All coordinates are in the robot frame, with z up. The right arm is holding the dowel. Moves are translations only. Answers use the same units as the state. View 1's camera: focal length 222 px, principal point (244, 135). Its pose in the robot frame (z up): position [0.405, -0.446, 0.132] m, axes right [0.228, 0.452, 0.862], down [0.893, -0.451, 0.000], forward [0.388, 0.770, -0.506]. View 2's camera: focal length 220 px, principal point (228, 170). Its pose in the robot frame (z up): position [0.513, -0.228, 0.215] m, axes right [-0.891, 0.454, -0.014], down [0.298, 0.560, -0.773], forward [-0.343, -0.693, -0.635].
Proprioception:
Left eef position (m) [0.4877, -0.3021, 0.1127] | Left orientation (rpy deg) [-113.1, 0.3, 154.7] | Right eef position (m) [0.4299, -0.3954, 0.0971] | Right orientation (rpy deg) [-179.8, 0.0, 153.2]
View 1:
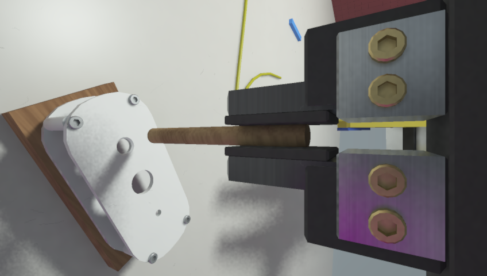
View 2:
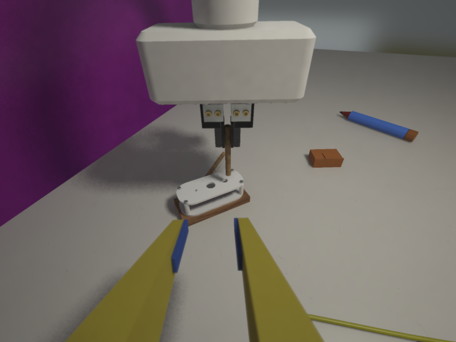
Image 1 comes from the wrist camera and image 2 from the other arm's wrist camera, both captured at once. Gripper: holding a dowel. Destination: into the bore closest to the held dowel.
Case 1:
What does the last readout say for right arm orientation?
[-179.8, 0.0, 153.2]
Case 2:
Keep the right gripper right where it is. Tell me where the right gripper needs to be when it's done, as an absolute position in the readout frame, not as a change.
[0.4299, -0.3954, 0.0971]
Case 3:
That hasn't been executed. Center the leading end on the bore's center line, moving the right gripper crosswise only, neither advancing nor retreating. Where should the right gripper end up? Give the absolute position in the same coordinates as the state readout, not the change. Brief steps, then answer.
Now at [0.4299, -0.3954, 0.0971]
Move by [0.0020, -0.0055, 0.0000]
x: 0.4299 + 0.0020 = 0.4319
y: -0.3954 - 0.0055 = -0.4009
z: 0.0971 + 0.0000 = 0.0971
Answer: [0.4319, -0.4009, 0.0971]
